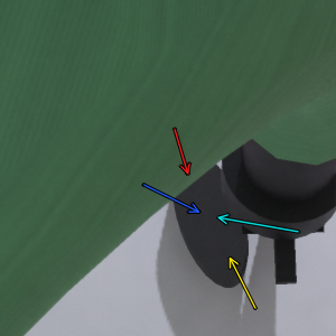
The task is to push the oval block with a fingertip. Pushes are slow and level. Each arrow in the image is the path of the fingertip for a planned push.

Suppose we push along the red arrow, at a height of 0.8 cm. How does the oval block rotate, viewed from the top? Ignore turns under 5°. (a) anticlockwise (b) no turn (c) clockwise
b
